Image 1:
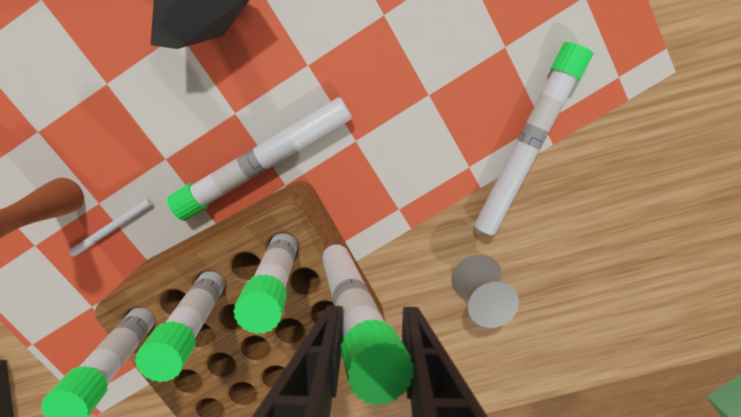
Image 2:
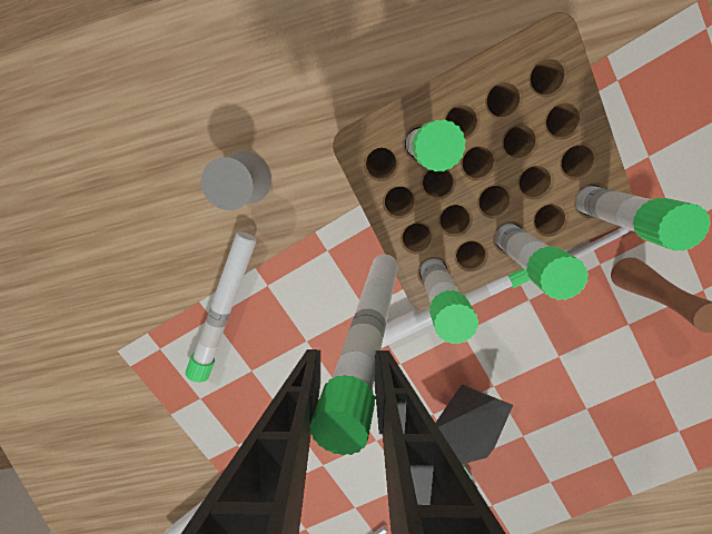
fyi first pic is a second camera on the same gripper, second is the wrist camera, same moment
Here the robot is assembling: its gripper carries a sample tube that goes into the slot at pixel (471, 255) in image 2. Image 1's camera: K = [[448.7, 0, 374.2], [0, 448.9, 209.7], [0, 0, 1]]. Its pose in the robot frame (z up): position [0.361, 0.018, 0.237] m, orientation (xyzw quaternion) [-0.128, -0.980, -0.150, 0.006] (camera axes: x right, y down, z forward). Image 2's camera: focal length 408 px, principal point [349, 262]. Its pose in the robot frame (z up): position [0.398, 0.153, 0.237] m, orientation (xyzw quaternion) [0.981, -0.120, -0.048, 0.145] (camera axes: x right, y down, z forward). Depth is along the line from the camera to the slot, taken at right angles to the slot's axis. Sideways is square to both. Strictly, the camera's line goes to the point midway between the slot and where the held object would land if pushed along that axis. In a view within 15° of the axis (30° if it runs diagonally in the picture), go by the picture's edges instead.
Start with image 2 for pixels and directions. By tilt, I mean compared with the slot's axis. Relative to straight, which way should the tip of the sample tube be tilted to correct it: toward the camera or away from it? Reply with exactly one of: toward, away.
away
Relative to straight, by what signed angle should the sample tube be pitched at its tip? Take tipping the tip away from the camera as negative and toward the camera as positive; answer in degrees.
-3.6°
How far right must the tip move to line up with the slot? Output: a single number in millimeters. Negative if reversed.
39.5
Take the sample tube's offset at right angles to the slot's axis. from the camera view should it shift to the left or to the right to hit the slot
to the right
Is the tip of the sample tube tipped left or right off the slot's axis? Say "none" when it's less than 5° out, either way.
Right
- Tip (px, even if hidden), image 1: [335, 257]
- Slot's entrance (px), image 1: [246, 267]
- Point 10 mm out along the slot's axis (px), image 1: [240, 276]
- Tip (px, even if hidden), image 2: [385, 265]
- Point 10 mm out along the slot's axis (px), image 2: [476, 261]
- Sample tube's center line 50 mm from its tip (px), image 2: [369, 321]
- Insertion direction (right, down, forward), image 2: [0.06, -0.30, 0.95]
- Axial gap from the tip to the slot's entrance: 2.3 mm
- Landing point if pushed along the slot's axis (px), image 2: [385, 263]
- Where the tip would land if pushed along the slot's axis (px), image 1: [335, 255]
